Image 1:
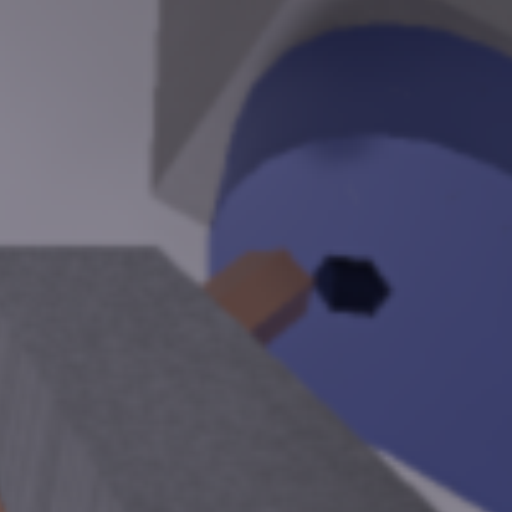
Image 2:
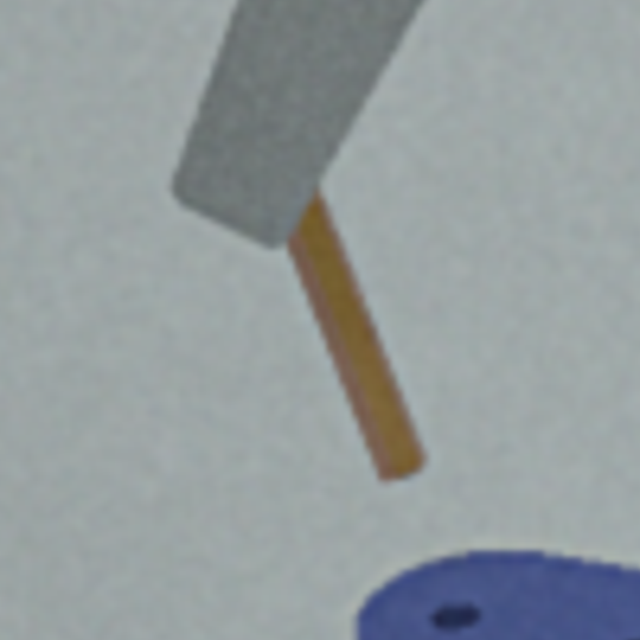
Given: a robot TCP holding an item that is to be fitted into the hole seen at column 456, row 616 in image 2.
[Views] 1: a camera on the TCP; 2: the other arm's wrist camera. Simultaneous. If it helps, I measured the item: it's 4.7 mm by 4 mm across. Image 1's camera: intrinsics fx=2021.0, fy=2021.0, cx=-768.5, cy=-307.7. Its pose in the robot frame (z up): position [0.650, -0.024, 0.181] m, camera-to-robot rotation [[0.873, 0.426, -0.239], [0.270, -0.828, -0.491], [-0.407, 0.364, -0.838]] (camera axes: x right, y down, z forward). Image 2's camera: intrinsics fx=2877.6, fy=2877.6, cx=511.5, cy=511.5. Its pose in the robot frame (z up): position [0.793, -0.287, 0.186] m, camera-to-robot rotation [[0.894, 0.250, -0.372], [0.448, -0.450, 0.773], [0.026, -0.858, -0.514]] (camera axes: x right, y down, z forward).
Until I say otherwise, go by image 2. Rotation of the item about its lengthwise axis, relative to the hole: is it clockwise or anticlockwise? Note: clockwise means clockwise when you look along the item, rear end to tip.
anticlockwise
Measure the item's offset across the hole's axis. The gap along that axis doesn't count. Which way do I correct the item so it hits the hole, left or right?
right
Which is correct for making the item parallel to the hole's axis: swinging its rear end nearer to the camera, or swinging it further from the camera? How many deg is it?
nearer, 12°
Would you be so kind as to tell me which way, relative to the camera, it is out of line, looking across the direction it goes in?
Away from the camera
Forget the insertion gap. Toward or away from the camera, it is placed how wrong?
Too far away from the camera
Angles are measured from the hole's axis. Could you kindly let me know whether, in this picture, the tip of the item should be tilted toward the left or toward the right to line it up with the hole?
The tip should be tilted toward the left.
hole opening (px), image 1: [350, 285]
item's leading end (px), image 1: [278, 280]
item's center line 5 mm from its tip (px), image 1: [246, 305]
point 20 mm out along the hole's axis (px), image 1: [328, 470]
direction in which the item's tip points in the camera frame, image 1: [0.74, -0.10, 0.67]
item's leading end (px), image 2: [405, 473]
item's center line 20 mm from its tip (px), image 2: [319, 258]
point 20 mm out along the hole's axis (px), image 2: [433, 407]
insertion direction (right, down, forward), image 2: [0.08, 0.88, 0.46]
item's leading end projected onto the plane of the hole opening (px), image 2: [417, 583]
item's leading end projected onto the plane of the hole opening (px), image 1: [293, 192]
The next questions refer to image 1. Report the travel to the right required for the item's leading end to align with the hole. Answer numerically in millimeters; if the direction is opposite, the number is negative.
4.0
